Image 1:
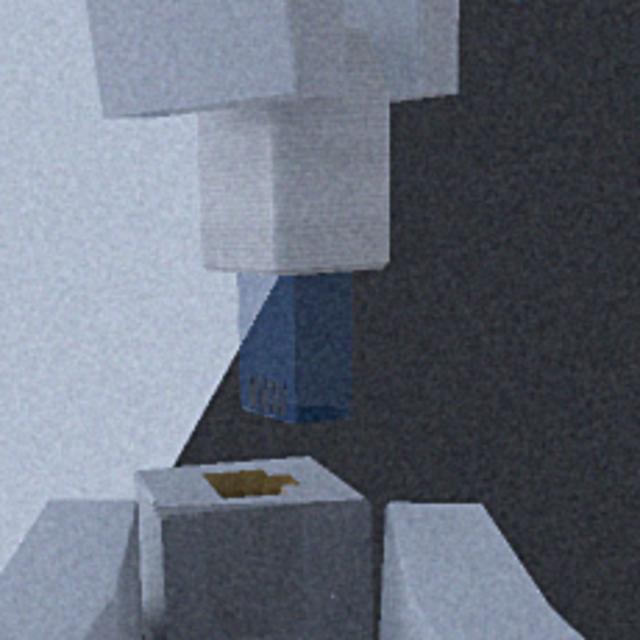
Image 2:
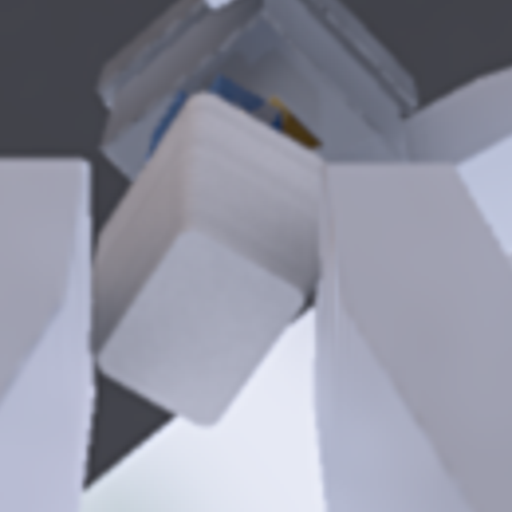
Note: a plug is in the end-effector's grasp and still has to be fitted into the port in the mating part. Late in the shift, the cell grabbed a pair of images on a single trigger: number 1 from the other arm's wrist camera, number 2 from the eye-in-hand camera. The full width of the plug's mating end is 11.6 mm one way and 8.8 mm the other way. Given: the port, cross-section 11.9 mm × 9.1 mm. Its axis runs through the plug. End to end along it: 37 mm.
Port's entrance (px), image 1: (243, 483)
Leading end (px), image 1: (294, 413)
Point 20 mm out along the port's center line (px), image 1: (236, 294)
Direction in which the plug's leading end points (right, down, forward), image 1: [0.05, 0.98, 0.21]
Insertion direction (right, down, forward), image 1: [0.05, 0.98, 0.20]
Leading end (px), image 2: (217, 140)
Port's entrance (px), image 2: (252, 157)
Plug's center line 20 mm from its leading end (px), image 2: (208, 229)
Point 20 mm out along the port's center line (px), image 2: (248, 246)
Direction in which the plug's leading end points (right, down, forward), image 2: [0.14, -0.34, 0.93]
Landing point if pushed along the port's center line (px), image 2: (220, 112)
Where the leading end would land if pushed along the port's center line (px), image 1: (296, 480)
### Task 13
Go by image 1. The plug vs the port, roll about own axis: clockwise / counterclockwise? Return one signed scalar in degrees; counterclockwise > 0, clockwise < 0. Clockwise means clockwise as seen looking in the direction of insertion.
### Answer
16
